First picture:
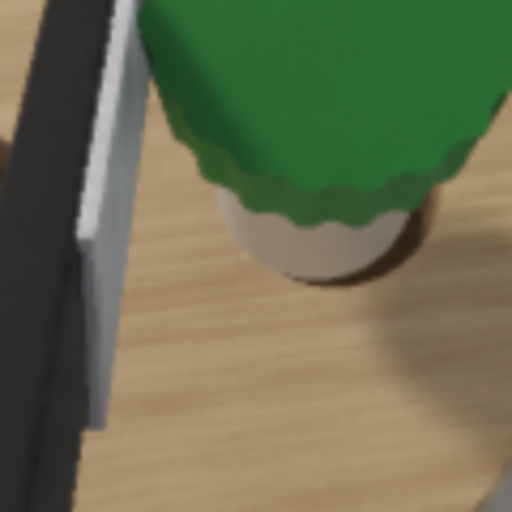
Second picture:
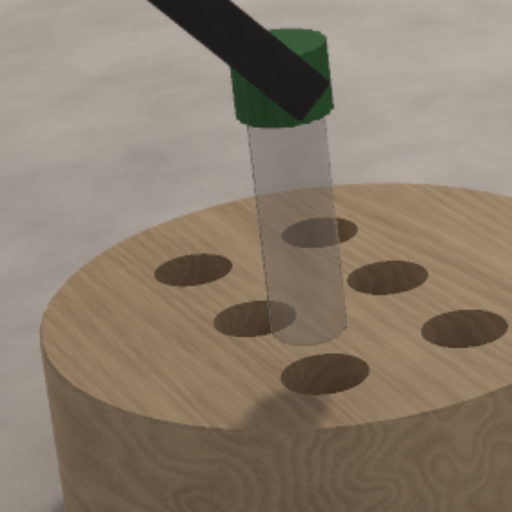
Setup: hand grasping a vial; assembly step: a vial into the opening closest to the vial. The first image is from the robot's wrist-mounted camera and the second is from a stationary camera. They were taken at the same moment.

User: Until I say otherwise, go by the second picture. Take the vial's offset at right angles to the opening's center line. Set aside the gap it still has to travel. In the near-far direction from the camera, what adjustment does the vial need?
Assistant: Move it nearer the camera.
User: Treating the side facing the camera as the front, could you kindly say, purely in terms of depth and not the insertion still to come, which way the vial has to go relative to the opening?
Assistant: Toward the front
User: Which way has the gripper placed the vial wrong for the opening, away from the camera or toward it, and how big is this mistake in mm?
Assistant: Away from the camera, 1 mm.
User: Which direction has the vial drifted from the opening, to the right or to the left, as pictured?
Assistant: It has drifted to the left.
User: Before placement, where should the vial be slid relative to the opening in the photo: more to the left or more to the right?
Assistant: It should be slid more to the right.
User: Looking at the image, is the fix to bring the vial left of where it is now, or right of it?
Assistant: The fix is to bring it right.
